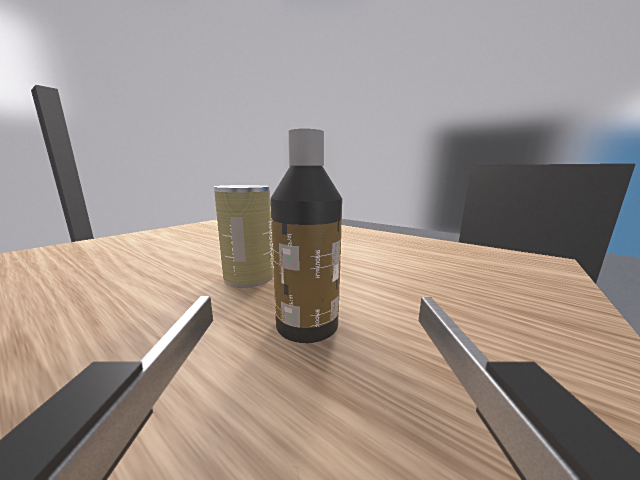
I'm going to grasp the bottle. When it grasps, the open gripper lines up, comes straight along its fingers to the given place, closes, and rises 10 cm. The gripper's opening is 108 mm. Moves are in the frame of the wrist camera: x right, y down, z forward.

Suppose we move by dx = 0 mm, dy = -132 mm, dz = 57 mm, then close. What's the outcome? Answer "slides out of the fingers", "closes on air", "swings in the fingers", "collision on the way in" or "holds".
closes on air
